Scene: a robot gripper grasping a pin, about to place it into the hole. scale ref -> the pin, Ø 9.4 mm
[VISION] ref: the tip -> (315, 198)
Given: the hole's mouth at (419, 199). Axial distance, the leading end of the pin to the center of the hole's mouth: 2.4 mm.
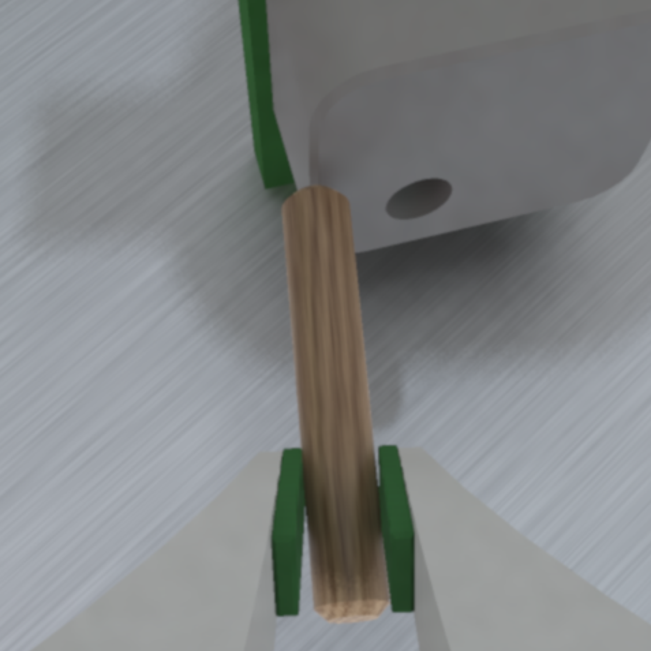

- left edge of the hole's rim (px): (386, 211)
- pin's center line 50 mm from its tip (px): (347, 555)
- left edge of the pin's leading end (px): (293, 202)
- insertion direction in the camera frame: [-0.27, -0.93, 0.23]
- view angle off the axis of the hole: 61 degrees
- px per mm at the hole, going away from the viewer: 3.4
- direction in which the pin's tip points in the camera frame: [-0.09, -0.96, 0.26]
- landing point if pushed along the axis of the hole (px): (310, 183)
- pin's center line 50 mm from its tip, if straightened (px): (418, 543)

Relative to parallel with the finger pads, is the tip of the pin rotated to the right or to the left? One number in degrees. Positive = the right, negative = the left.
-3

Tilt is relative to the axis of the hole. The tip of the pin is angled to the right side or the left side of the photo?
It is angled to the right side.

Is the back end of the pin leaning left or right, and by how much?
Left, 10°

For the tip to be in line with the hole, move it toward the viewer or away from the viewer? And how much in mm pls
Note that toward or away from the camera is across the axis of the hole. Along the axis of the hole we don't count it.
away, 14.0 mm

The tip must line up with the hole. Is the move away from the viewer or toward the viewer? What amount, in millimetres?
away, 14.0 mm

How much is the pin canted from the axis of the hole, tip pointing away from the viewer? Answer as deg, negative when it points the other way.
3

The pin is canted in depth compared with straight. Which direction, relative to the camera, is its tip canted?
Away from the camera

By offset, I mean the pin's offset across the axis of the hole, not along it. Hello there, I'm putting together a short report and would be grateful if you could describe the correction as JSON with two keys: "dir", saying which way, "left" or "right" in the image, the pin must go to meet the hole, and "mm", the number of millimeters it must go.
{"dir": "right", "mm": 14.1}

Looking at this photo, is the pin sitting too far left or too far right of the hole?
It's sitting too far left.
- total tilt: 10 degrees
